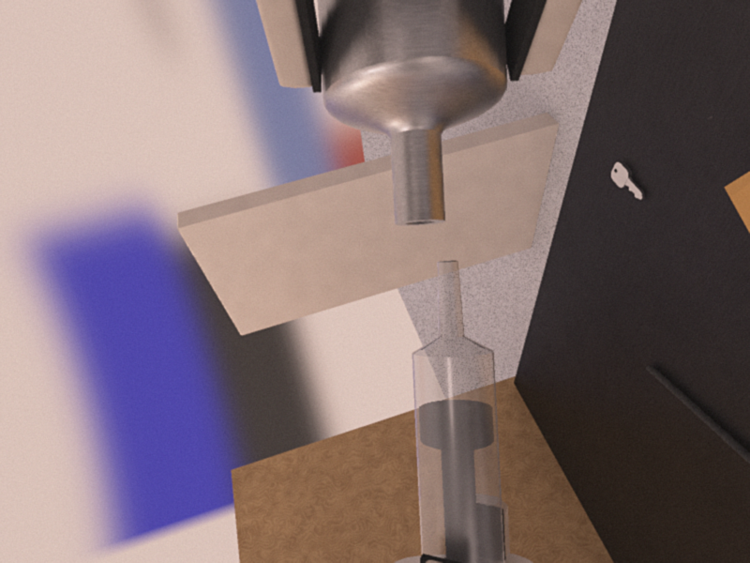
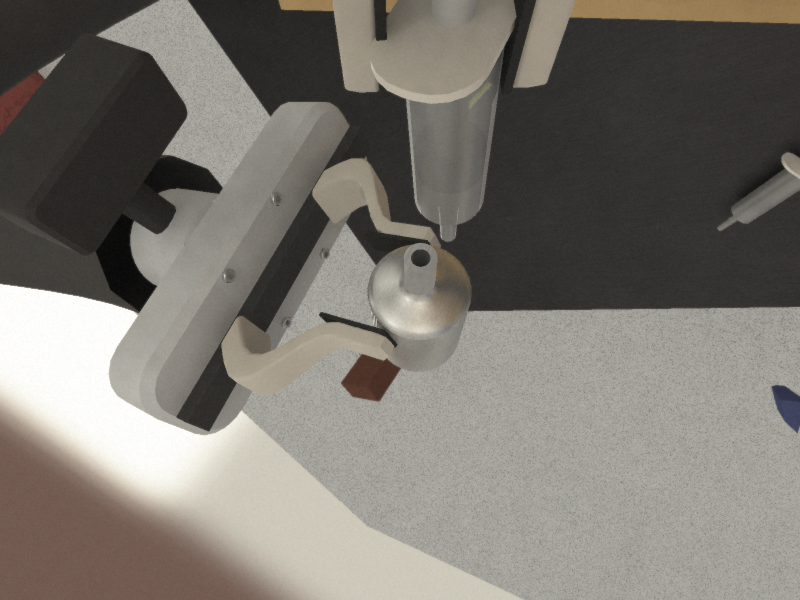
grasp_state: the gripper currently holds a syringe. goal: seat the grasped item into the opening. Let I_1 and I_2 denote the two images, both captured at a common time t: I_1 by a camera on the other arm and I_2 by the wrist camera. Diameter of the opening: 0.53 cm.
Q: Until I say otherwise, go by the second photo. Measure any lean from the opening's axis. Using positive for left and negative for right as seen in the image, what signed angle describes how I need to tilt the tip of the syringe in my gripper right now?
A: 3°

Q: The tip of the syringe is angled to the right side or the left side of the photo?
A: It is angled to the right side.

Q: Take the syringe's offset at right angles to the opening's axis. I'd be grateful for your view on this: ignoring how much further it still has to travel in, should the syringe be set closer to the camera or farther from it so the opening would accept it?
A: closer

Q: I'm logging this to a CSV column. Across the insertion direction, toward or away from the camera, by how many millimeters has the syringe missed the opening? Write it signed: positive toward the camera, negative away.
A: -3.6

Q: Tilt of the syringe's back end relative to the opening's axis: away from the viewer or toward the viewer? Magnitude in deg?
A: away, 1 degree

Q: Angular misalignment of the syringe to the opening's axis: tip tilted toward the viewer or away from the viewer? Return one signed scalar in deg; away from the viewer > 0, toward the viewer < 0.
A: -1

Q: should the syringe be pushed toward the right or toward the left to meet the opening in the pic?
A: toward the left

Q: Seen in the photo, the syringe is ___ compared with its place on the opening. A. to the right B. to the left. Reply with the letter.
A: A

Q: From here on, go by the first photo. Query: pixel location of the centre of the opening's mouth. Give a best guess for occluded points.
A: (420, 222)

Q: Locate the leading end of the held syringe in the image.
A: (447, 261)

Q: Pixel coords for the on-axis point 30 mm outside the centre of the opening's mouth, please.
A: (428, 385)

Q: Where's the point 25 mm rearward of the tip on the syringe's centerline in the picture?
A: (454, 390)

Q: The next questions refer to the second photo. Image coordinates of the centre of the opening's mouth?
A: (420, 257)

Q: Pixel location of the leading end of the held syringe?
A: (448, 235)

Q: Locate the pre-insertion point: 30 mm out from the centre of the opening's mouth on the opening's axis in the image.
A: (422, 194)

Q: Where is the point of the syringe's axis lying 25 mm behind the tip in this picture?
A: (449, 175)

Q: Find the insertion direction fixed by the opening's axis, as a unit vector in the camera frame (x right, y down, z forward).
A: [0.03, 0.36, 0.93]

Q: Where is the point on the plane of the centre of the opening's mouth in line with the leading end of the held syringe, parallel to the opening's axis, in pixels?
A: (446, 248)

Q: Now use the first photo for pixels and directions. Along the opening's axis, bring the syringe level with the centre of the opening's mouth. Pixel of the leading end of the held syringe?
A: (445, 224)

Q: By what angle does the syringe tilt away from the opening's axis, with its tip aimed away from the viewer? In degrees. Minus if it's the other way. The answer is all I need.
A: 3

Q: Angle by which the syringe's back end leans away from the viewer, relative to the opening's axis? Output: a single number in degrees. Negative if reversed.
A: -3
